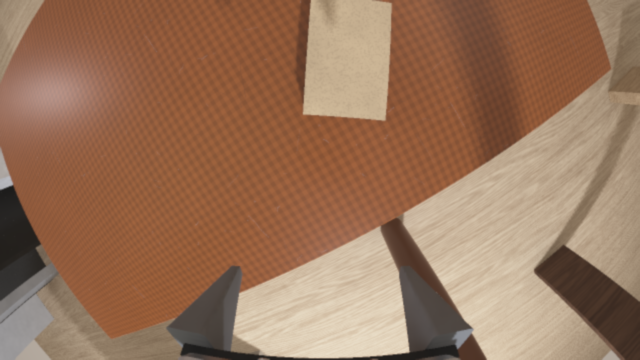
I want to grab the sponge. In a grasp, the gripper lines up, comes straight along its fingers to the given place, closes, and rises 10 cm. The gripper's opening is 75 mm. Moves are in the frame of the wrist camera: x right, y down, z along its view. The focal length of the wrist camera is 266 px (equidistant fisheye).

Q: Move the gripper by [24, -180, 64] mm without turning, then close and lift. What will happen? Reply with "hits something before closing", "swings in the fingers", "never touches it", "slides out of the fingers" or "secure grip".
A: secure grip

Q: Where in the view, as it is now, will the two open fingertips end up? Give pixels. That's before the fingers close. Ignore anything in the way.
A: [302, 7] and [395, 10]

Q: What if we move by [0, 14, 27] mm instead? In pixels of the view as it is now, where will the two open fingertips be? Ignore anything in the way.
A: [255, 276] and [384, 276]

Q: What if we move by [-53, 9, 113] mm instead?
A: [222, 236] and [302, 238]

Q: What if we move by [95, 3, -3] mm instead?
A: [439, 273] and [543, 256]

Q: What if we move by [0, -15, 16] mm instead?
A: [248, 233] and [392, 233]

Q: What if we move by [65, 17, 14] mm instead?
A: [371, 292] and [489, 278]

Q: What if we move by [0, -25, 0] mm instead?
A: [238, 219] and [402, 218]
